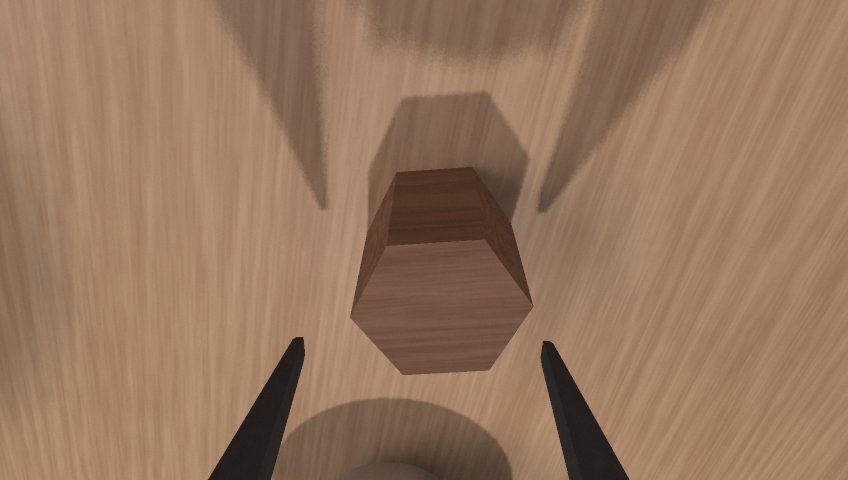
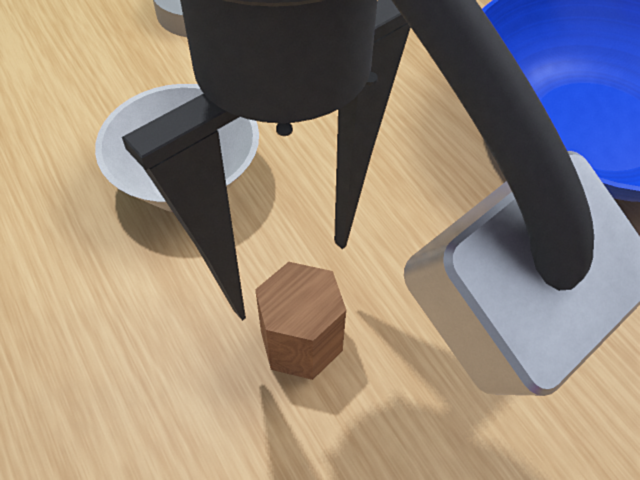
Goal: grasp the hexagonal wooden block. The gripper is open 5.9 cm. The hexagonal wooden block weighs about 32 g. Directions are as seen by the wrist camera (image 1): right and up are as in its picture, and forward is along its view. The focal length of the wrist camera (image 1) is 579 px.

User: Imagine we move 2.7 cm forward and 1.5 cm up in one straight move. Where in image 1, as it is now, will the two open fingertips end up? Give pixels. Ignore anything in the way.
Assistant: (324, 277) and (523, 280)

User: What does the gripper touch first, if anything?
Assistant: Nothing

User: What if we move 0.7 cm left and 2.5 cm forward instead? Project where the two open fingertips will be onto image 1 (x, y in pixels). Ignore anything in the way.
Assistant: (300, 329) and (501, 332)

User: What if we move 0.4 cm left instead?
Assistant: (287, 345) and (525, 349)

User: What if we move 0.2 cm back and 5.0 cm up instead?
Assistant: (302, 143) and (543, 147)

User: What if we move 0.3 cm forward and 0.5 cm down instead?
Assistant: (306, 362) and (539, 366)

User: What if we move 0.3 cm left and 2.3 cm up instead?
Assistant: (290, 252) and (528, 256)
